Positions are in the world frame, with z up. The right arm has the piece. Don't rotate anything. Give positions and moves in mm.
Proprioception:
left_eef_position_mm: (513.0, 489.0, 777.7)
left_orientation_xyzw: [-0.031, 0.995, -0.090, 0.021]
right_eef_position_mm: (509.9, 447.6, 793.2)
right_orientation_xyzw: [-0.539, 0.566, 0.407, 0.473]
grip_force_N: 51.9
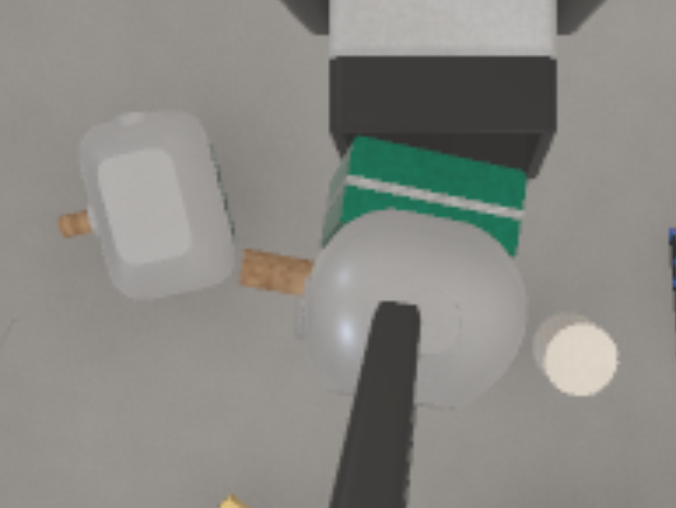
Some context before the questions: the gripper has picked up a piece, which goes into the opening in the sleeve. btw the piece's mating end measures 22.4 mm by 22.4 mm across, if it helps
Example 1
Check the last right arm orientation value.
[-0.539, 0.566, 0.407, 0.473]
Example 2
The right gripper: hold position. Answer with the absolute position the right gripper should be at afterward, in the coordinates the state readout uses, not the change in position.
(509.9, 447.6, 793.2)
